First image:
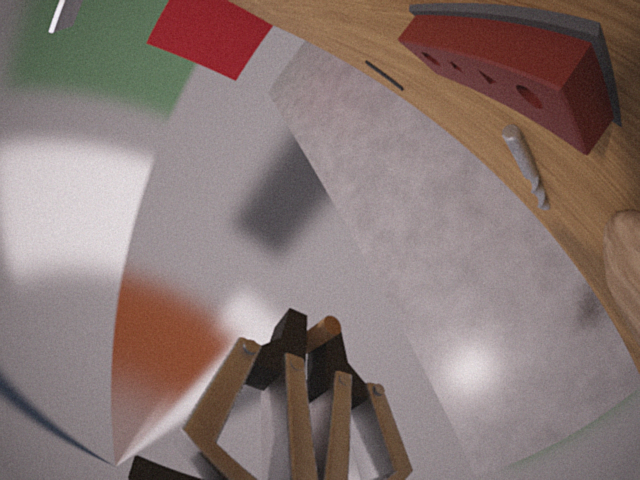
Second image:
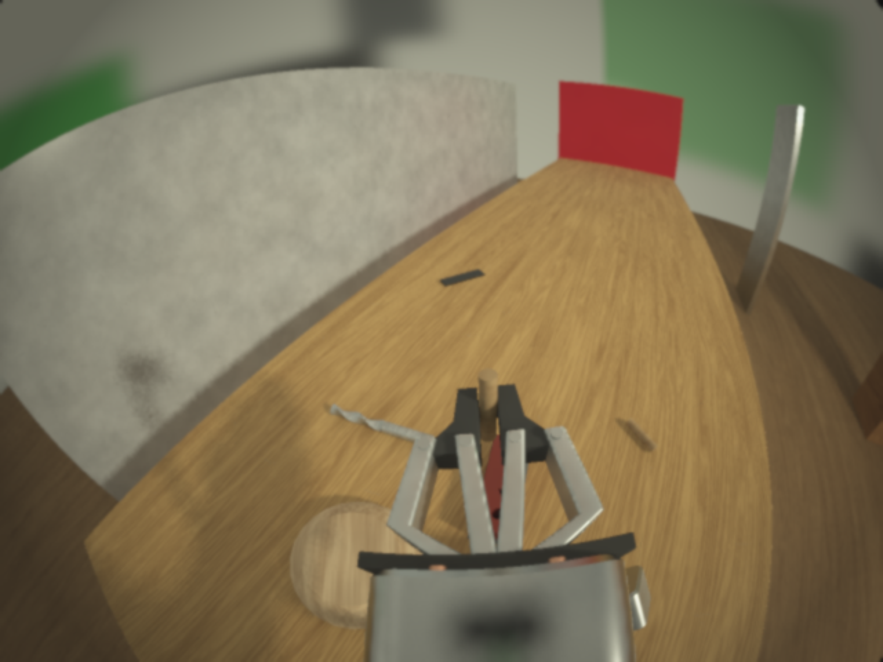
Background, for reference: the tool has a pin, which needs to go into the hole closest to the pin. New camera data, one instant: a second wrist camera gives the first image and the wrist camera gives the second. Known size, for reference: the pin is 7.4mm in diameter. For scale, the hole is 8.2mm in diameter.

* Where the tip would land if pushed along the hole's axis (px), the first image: (536, 105)
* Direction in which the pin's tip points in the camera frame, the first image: [0.56, -0.61, -0.56]
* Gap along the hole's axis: 89.8 mm
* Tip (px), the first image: (332, 324)
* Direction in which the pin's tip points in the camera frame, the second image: [0.09, 0.85, 0.52]
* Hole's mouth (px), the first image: (529, 96)
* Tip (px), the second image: (488, 435)
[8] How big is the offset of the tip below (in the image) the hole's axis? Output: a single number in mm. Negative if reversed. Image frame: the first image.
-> +2.5
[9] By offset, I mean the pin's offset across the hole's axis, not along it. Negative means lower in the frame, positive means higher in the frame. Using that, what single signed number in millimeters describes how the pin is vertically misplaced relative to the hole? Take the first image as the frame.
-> -2.5 mm
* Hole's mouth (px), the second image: (497, 513)
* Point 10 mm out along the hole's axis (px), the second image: (497, 507)
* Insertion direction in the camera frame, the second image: [0.15, 0.80, 0.59]
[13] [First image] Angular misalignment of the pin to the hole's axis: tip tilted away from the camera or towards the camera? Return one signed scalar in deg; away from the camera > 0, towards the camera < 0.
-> -3
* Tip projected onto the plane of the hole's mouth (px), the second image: (493, 513)
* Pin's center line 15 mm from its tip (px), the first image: (309, 341)
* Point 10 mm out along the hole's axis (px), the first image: (506, 126)
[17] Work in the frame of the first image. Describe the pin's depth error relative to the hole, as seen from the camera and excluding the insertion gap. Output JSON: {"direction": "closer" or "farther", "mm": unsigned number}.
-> {"direction": "farther", "mm": 1.6}
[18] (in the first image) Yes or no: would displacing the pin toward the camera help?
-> Yes
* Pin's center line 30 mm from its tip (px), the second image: (488, 384)
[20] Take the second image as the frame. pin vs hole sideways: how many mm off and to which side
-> 3.0 mm, left
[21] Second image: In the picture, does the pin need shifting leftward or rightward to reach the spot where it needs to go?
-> It needs shifting rightward.
